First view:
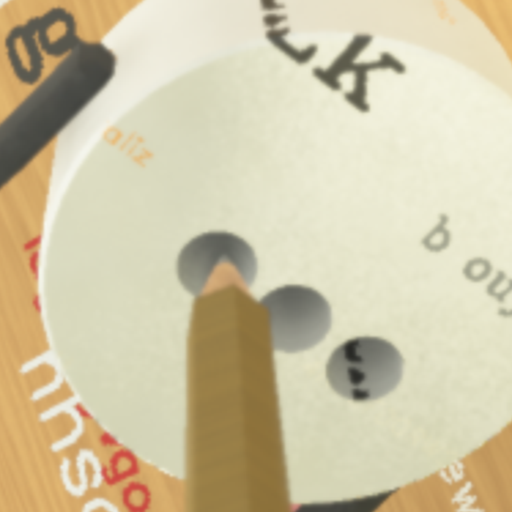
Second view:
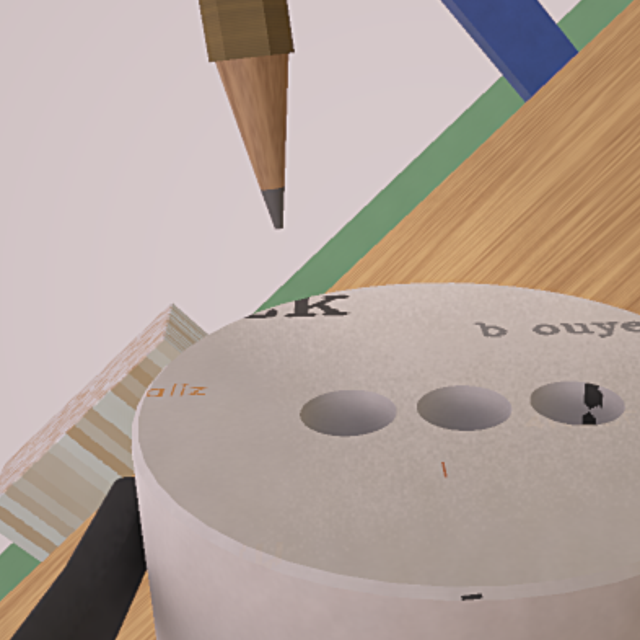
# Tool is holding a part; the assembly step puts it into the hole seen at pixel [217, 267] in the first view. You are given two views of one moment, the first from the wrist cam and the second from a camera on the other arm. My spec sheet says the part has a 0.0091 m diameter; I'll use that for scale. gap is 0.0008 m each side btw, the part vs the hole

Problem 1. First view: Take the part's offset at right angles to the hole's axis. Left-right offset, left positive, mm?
-0.9 mm
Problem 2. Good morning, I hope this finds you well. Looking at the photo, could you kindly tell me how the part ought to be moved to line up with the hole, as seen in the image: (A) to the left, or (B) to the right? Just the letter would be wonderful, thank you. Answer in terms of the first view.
A
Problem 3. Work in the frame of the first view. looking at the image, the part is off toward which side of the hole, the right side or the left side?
the right side
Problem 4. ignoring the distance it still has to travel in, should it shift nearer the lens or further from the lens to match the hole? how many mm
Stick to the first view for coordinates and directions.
further from the lens, 11.7 mm
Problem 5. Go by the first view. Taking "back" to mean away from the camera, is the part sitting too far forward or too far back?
too far forward
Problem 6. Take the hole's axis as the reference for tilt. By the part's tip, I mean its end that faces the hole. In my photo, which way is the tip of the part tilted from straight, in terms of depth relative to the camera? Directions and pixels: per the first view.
Away from the camera
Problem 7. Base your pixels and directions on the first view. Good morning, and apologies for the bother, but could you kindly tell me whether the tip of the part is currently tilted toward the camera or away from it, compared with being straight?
Away
